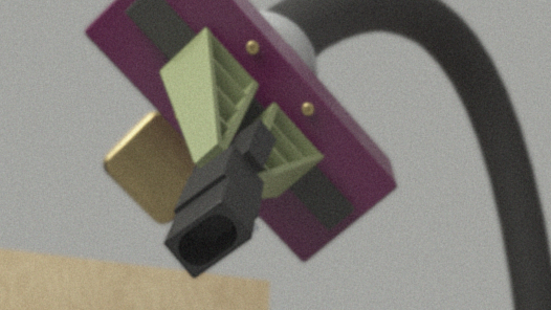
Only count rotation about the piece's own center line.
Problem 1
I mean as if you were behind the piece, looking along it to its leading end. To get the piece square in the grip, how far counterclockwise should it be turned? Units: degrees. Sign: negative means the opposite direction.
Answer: -5
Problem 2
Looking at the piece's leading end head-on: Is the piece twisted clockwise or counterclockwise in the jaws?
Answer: clockwise
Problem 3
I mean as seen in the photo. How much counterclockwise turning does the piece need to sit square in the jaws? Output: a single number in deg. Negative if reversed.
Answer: 5
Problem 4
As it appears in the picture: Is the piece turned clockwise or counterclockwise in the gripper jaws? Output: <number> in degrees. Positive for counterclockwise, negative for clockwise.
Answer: -5
